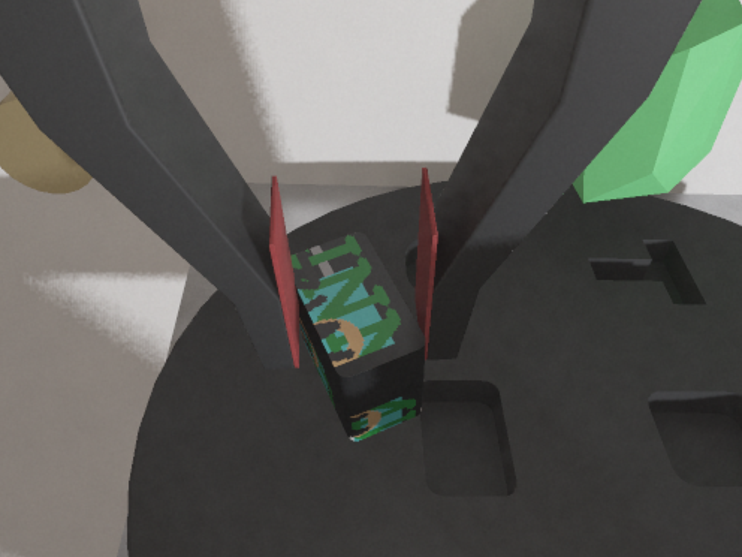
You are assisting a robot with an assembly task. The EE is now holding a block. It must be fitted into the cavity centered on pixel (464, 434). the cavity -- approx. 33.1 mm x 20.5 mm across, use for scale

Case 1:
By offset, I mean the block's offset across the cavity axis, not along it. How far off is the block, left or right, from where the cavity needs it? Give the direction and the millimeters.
25.5 mm left

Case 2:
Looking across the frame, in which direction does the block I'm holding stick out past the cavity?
To the left.

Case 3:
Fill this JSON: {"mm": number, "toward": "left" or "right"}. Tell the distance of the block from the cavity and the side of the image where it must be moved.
{"mm": 25.5, "toward": "right"}

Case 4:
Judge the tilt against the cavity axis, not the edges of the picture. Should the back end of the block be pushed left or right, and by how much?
Right, 3°

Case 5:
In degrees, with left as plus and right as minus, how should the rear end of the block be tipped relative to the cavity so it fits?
-3°

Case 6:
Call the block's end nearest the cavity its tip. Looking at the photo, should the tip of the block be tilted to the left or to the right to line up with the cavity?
To the left.

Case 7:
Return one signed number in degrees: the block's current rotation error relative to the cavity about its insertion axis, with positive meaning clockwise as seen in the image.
-23

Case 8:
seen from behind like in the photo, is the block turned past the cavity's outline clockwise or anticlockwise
anticlockwise

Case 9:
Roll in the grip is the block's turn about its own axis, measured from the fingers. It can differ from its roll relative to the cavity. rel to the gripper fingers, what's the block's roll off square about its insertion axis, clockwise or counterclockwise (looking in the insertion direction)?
counterclockwise

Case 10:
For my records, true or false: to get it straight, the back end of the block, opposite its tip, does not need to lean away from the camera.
False

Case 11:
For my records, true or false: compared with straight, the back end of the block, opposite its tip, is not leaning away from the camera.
True
